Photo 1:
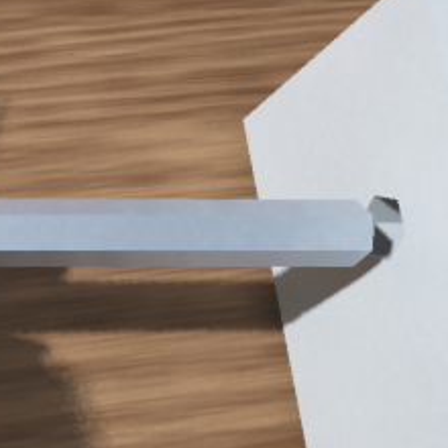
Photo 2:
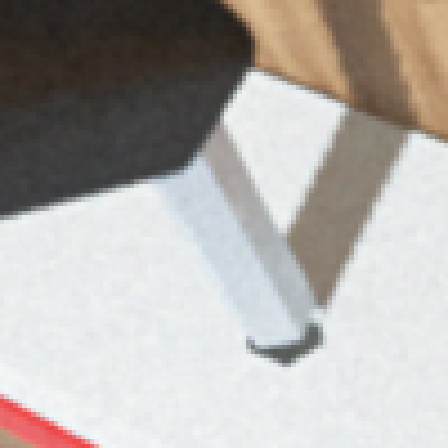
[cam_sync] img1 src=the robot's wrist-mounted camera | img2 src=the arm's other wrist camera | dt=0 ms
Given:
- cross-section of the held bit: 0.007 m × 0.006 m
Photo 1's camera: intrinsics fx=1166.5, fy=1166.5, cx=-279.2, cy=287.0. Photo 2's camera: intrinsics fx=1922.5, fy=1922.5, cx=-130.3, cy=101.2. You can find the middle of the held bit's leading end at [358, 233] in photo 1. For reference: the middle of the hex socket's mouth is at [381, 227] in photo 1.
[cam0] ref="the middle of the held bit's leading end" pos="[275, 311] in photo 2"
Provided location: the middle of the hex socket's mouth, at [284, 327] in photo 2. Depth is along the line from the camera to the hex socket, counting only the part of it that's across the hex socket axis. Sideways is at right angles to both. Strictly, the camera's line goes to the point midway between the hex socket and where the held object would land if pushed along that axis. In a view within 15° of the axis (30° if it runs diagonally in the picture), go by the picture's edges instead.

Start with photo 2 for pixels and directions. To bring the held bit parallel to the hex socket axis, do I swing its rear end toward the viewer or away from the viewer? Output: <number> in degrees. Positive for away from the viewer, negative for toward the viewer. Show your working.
Tip at [275, 311]
20 mm back along its center line: [223, 219]
If it were straight, that would be at [223, 220]
The difference has a component of 1.0 px away from the viewer
At about 12.12 px/mm, that's 1.0 / 12.12 = 0.1 mm
Its rear end leans asin(0.1 / 20) = 0° that way
So: 0
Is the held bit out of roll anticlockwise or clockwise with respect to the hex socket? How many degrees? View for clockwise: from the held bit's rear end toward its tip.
clockwise, 21°
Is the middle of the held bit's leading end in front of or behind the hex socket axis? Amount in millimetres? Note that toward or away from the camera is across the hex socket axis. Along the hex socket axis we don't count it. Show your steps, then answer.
Photo 2: tip at [275, 311], hex socket at [284, 327]
Photo 1: tip at [358, 233], hex socket at [381, 227]
Let g be the gap along the axis, d the offset away from photo 2's camera, and s the offset to the right in photo 2
s ≈ 0.0 mm
In photo 2 it looks 1.5 mm out along the axis: 0.38 g + 0.93 d = 1.5
In photo 1 it looks 2.1 mm out along the axis: 0.82 g + 0.13 d + 0.56 s = 2.1
Solving: g = 2.5 mm, d = 0.6 mm
So: behind, 0.6 mm
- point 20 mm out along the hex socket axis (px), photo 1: [200, 226]
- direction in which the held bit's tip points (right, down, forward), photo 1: [0.99, 0.00, 0.10]
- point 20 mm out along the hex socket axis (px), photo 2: [234, 238]
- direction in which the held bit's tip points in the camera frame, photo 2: [0.37, 0.44, 0.82]
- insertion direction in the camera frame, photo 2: [0.37, 0.43, 0.82]
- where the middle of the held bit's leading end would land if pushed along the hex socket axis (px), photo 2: [281, 322]
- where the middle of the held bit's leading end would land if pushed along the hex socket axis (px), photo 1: [381, 233]
